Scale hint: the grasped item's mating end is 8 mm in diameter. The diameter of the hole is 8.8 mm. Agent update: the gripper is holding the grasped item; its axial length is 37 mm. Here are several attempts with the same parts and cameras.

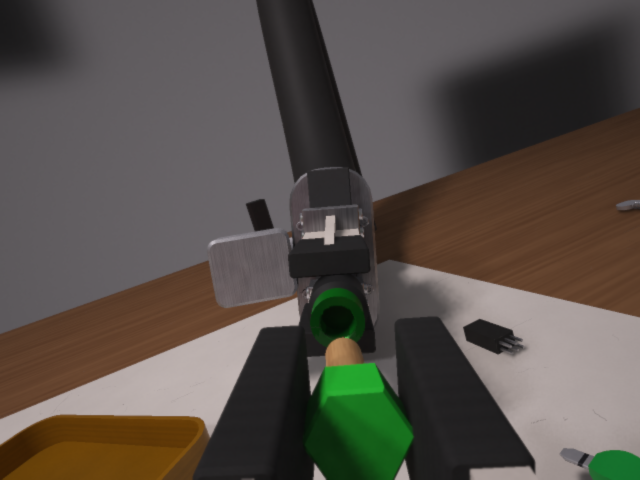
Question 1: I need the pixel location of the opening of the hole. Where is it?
[337, 323]
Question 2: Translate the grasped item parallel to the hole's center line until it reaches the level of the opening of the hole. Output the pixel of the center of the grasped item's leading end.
[342, 335]
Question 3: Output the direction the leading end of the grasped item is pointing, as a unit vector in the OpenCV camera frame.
[0.00, -0.04, 1.00]

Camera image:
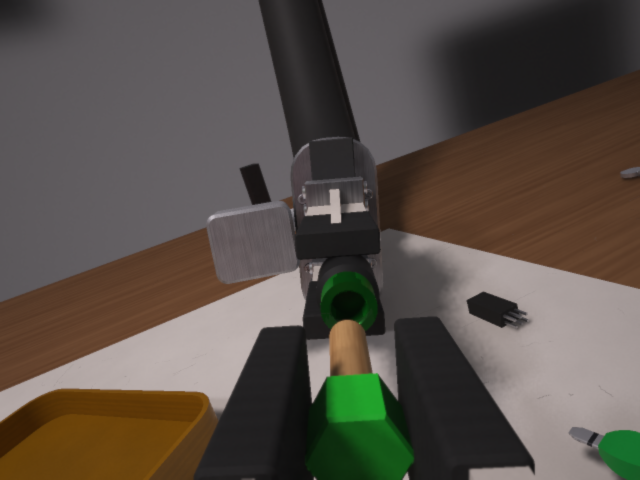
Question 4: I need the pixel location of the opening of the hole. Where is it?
[349, 308]
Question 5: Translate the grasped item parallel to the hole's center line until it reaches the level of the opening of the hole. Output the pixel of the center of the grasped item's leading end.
[346, 320]
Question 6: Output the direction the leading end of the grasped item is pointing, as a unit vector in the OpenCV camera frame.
[0.02, -0.24, 0.97]

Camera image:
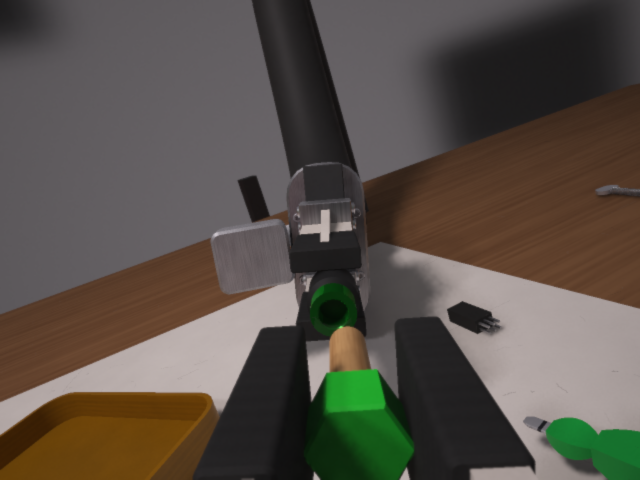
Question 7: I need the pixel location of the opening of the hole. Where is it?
[333, 314]
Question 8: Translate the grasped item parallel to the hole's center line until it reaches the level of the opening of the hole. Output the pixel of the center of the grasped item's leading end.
[343, 301]
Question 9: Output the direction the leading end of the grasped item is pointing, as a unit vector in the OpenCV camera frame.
[0.02, -0.16, 0.99]

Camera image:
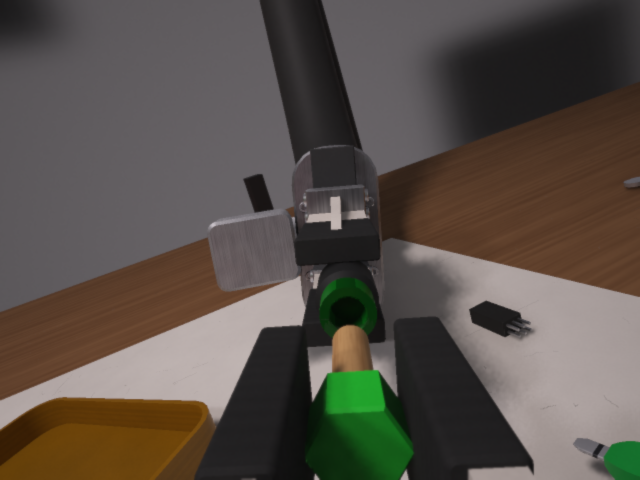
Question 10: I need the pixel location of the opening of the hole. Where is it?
[348, 315]
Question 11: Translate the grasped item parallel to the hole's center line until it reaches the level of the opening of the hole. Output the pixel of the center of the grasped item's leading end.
[349, 328]
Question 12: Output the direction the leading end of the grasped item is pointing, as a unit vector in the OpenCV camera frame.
[0.04, -0.18, 0.98]

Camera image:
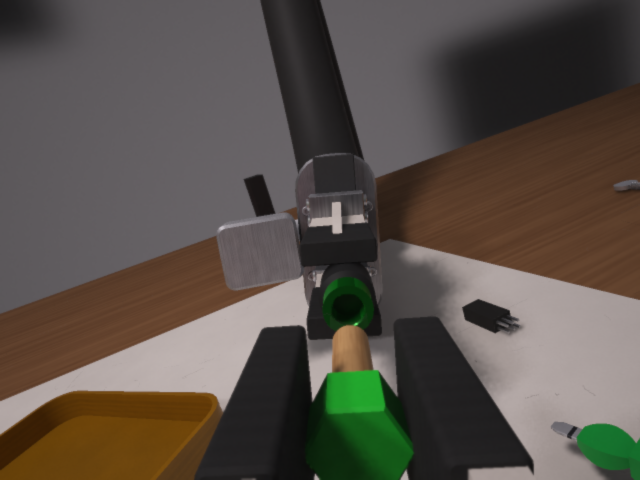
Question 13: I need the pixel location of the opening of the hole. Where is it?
[348, 310]
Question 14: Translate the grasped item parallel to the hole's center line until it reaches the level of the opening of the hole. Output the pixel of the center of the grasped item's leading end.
[348, 310]
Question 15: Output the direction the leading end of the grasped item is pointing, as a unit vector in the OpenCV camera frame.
[0.04, -0.18, 0.98]

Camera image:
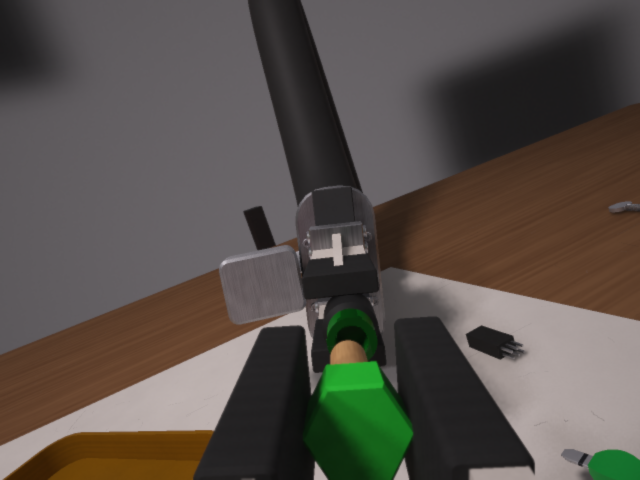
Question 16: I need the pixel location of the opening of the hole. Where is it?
[352, 342]
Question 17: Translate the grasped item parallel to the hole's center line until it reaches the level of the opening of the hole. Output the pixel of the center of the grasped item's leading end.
[345, 328]
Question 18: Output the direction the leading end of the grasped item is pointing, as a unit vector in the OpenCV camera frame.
[0.03, 0.00, 1.00]

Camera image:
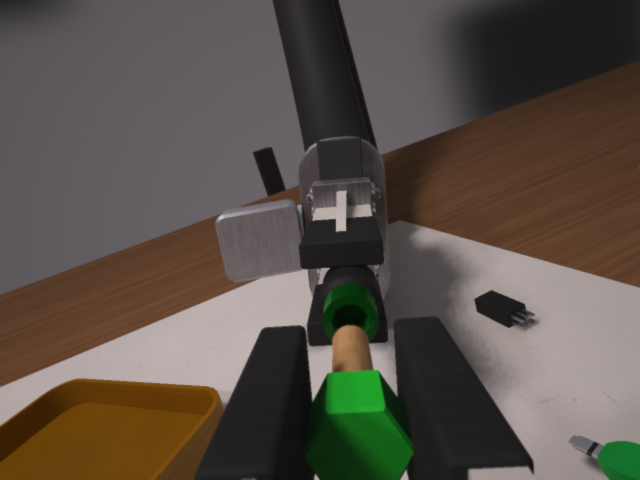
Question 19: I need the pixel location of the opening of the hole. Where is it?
[350, 322]
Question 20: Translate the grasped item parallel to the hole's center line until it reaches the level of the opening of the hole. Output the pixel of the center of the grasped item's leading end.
[350, 321]
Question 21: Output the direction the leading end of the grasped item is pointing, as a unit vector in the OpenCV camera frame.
[0.04, -0.18, 0.98]

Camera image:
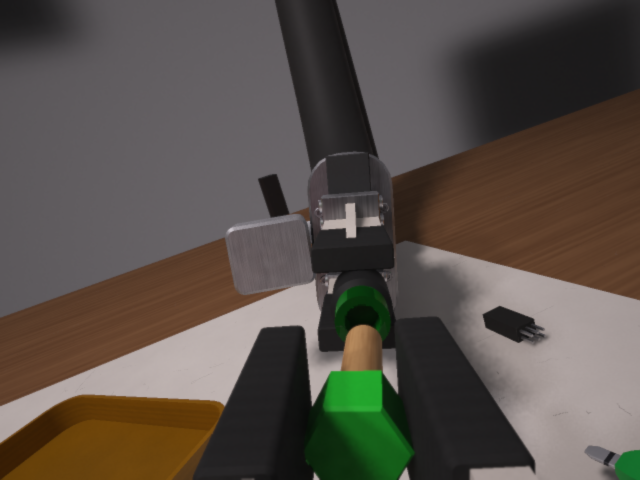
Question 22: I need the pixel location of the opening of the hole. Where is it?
[362, 322]
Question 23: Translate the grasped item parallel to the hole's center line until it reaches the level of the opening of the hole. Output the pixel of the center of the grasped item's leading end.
[362, 323]
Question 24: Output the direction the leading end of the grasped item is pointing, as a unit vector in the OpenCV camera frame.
[0.13, -0.18, 0.98]
